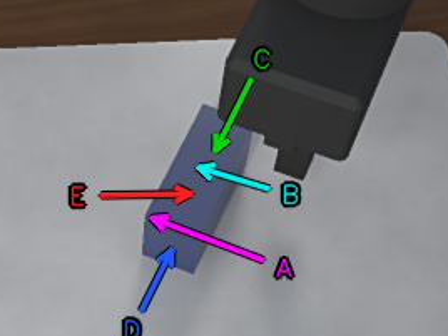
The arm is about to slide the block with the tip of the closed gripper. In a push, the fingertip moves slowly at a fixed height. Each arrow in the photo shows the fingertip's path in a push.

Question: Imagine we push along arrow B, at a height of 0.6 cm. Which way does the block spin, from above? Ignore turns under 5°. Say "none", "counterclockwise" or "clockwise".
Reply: counterclockwise

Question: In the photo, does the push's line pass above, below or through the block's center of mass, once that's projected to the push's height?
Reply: Above it

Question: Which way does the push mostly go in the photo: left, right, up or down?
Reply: left

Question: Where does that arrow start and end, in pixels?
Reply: From (268, 188) to (198, 167)
